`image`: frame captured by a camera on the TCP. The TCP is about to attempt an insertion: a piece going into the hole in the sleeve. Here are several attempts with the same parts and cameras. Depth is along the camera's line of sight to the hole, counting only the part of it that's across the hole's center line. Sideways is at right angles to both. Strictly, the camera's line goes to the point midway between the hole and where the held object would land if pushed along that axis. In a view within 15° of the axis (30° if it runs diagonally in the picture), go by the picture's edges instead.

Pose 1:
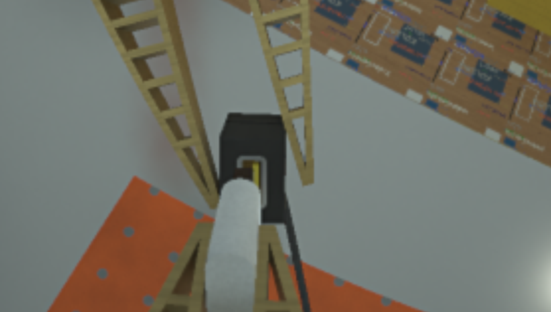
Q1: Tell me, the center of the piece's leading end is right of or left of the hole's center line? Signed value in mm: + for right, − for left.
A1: -2
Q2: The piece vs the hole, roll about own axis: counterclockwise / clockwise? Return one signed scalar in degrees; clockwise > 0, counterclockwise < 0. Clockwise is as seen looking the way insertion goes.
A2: 0
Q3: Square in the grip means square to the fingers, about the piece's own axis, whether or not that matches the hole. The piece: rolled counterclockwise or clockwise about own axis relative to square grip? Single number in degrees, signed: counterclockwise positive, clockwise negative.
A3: 0
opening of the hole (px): (251, 182)

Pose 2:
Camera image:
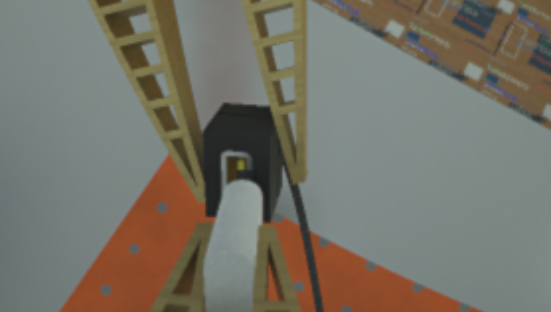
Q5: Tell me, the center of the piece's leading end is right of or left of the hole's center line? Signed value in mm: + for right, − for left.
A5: 4
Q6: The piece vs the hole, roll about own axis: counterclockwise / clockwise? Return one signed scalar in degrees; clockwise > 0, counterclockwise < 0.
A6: 0
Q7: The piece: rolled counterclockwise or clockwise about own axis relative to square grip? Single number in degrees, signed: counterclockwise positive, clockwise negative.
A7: 0
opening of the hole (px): (236, 179)

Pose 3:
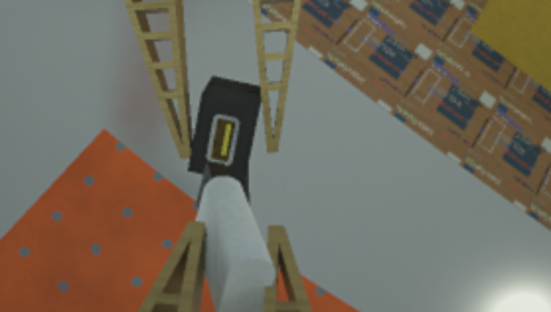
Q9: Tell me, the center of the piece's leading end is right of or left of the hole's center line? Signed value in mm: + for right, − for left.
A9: 1
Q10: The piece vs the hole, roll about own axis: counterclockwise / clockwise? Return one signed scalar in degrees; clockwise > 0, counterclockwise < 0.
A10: 3
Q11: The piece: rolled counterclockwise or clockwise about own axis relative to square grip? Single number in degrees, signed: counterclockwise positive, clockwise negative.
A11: -14
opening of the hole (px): (222, 140)

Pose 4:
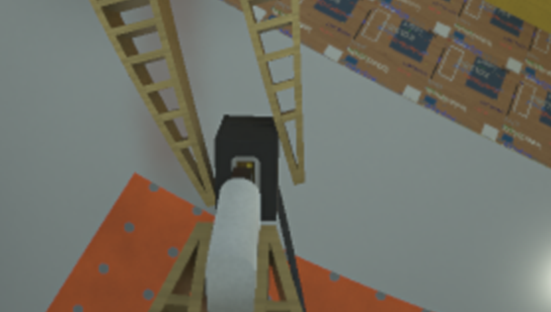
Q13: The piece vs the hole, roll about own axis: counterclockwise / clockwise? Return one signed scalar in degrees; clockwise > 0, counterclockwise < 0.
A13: 0
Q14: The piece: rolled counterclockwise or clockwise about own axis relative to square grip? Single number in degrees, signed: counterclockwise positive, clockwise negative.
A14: 0
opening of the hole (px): (245, 182)
